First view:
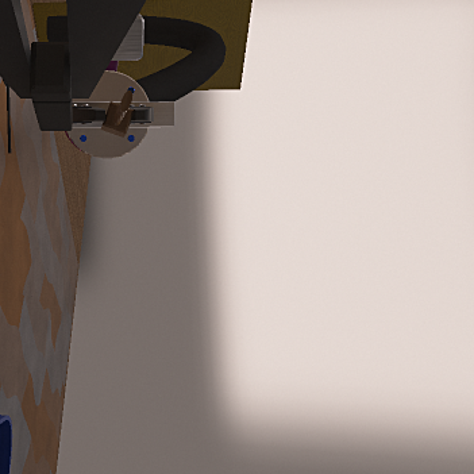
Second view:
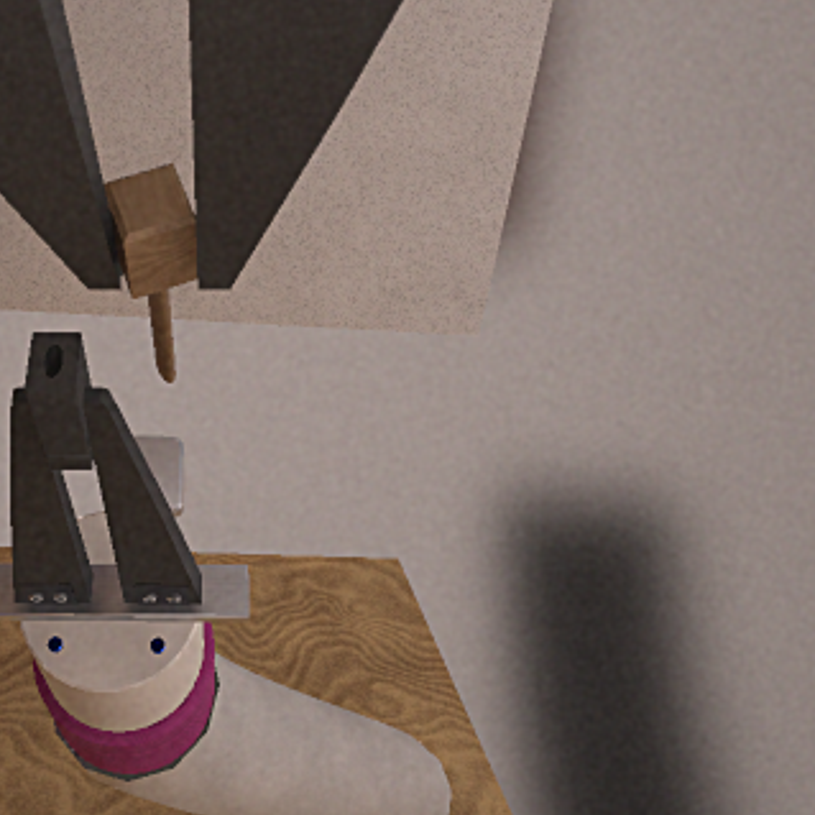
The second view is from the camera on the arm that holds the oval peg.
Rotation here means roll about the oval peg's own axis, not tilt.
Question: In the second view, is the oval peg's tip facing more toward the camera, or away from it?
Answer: away
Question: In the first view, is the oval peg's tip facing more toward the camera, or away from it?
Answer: toward
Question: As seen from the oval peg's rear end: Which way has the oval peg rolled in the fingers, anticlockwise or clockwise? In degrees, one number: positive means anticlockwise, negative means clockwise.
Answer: 19.9
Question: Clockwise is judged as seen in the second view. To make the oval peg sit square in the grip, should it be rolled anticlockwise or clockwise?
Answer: clockwise
